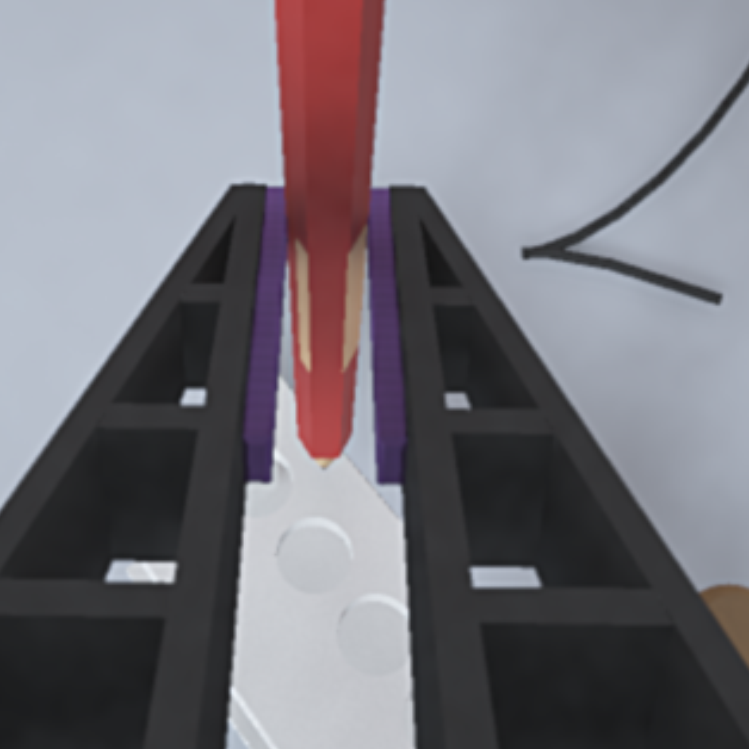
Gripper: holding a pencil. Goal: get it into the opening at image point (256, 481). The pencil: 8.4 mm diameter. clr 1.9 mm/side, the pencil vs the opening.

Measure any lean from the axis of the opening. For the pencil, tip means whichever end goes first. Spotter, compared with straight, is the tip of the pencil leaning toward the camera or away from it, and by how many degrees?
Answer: Away from the camera, 4°

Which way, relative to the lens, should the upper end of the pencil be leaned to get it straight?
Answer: Away from the lens

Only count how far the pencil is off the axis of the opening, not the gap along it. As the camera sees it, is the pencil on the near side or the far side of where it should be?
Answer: the far side

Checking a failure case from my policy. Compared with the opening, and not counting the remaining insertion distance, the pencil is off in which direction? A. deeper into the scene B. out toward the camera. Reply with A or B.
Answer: A

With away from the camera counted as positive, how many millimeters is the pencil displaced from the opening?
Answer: 1.8 mm

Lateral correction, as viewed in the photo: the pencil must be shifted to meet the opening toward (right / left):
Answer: Left

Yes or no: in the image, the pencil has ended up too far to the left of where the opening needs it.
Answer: No
